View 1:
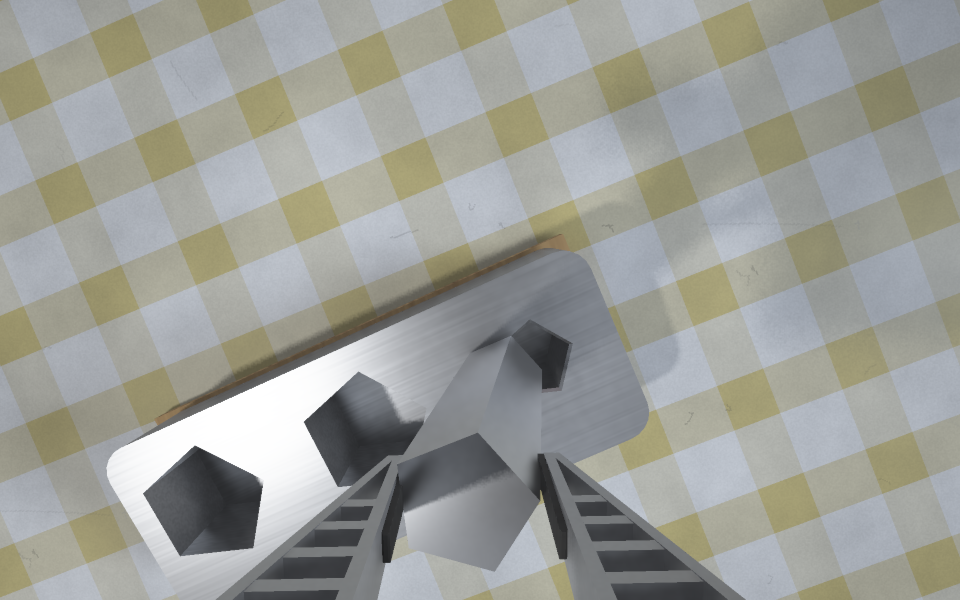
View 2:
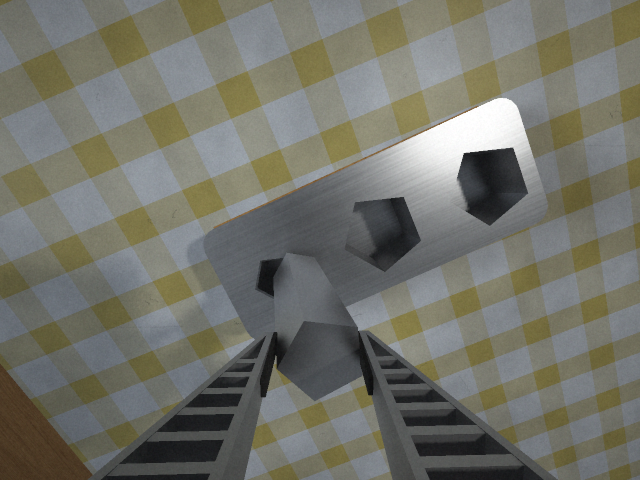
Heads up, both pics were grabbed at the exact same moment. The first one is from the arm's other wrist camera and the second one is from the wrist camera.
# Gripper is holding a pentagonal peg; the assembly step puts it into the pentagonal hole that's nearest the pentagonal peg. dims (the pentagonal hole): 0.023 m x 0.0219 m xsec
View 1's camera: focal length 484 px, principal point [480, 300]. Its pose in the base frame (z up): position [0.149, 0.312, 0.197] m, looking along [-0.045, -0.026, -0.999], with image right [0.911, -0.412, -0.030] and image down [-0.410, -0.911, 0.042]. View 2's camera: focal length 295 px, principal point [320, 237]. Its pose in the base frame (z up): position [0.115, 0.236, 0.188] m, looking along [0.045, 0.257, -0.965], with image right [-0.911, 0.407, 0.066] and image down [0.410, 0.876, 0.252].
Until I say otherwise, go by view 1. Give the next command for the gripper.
Tilt the pentagonal peg's tail end 7.5 deg to the right and 3.4 deg away from the viewer, pivoting on its tip. Roll it 17.6 deg anticlockwise, as seen from its tail end. Shift the pentagonal peg 10 mm to the right. Then push it straight in.
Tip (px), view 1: [503, 372]
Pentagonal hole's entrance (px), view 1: [533, 360]
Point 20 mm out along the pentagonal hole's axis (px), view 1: [543, 379]
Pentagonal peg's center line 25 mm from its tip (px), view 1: [495, 399]
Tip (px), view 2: [297, 273]
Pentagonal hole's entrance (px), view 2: [278, 279]
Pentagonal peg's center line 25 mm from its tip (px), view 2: [302, 290]
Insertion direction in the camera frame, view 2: [-0.02, -0.16, 0.99]
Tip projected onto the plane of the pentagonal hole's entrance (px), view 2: [297, 272]
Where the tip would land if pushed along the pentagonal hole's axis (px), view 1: [502, 371]
